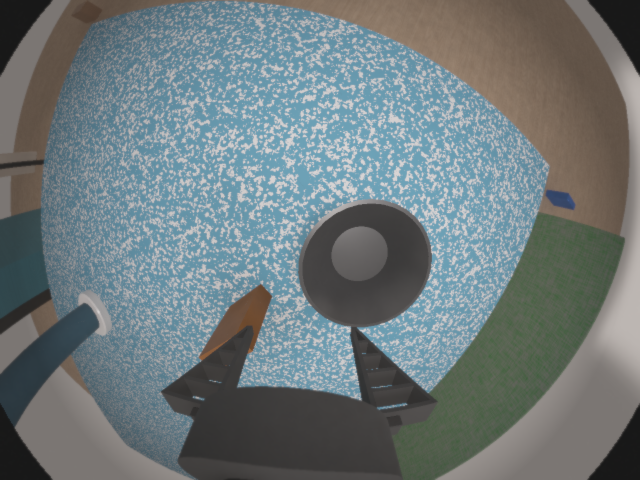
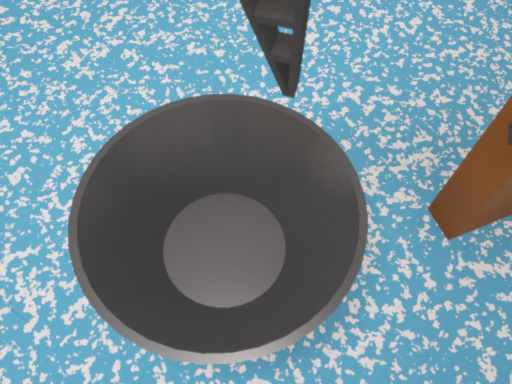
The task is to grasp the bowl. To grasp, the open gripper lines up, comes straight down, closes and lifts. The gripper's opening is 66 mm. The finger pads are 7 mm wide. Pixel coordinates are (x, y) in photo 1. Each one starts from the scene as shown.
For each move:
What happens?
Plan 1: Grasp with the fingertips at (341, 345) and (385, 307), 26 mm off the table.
A finger hits the bowl on the way in.
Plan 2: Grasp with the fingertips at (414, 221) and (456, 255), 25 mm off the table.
A finger hits the bowl on the way in.
